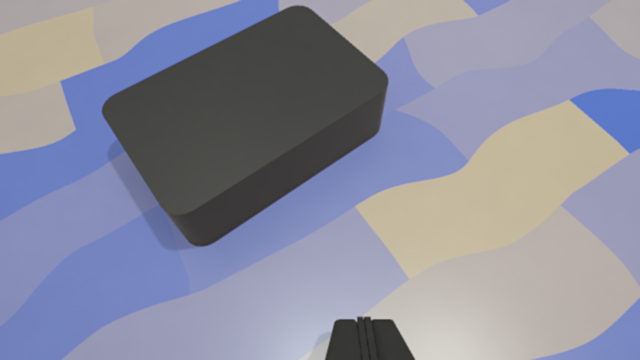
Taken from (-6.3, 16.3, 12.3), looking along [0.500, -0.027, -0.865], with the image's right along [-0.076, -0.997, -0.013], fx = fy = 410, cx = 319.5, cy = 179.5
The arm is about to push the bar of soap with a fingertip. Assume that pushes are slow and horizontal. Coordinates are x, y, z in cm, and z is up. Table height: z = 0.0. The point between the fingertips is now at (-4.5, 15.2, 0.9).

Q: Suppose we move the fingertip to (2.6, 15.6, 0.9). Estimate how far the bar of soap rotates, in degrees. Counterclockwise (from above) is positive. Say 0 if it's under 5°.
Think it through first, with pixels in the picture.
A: The push goes from (363, 332) to (325, 122).
In the picture, it goes mostly up.
The center of mass is at (253, 116). Projected to the push's height, it's at (254, 121).
The push's line passes right of the center of mass.
Pushing up, right of the center of mass, turns it counterclockwise.
Answer: 19
